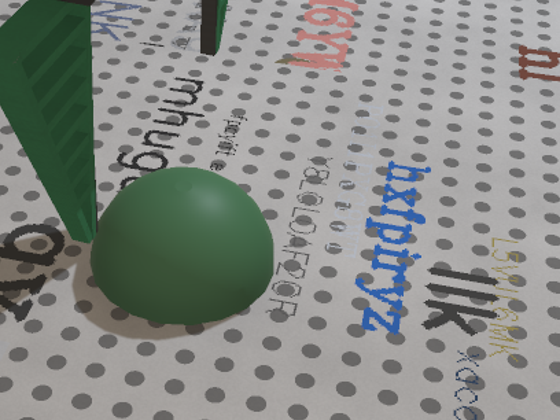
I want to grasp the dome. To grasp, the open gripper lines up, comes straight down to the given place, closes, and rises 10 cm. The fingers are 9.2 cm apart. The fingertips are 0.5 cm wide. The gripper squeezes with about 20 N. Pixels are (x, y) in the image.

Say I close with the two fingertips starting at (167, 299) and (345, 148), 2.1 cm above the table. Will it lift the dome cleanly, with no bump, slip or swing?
No.
